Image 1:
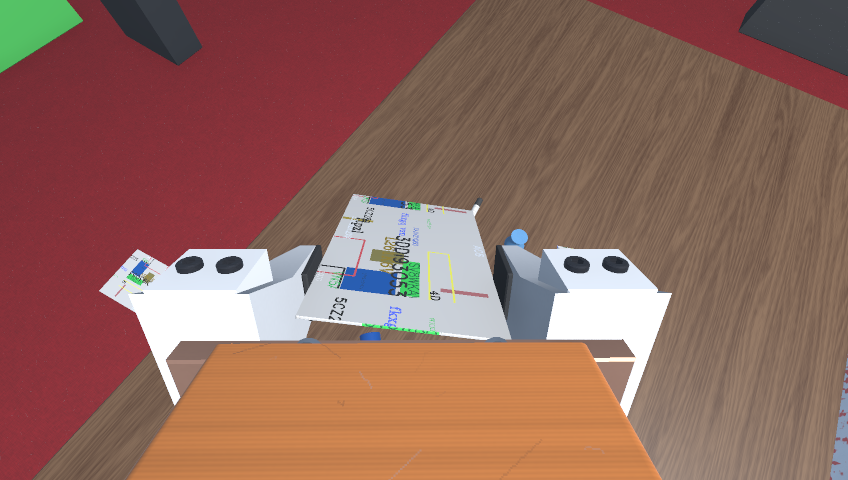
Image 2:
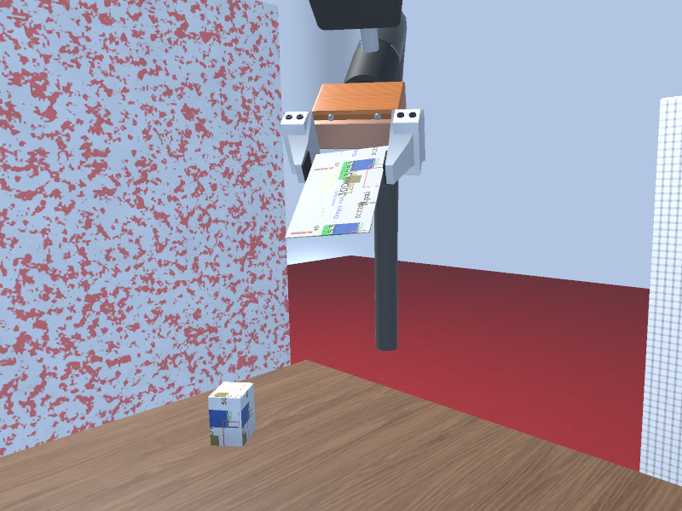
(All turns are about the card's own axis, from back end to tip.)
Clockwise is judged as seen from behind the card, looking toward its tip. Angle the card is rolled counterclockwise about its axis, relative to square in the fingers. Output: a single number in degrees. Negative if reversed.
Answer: -8
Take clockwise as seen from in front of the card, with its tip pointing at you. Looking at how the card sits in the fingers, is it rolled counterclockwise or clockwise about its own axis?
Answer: counterclockwise
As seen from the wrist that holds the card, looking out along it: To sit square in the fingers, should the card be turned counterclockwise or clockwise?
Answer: counterclockwise
